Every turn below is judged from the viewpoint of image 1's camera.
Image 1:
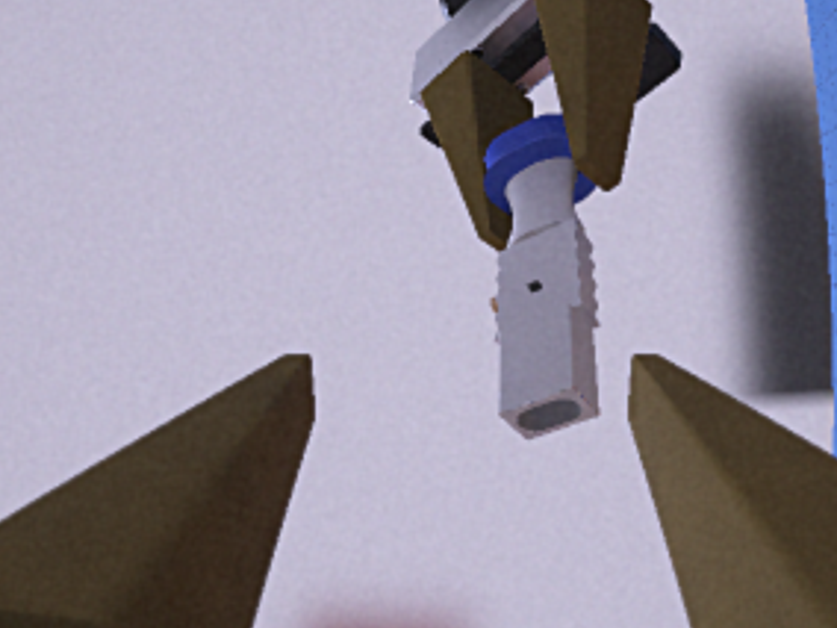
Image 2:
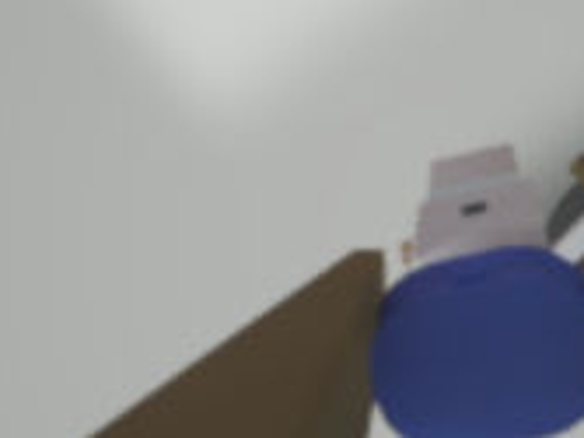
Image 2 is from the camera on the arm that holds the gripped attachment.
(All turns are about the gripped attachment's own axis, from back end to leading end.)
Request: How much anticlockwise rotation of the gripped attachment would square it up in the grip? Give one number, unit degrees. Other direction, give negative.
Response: 12.9
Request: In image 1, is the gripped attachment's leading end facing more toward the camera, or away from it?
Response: Toward
